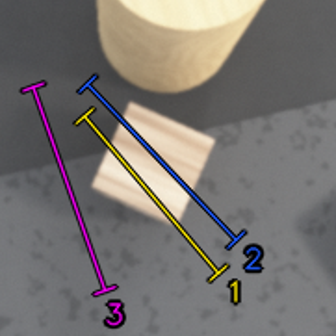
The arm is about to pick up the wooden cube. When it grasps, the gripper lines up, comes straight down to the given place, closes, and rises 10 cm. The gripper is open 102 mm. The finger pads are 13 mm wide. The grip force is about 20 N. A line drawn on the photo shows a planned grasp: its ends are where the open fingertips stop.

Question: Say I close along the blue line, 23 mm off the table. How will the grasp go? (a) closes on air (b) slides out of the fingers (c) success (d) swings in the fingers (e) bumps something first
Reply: c
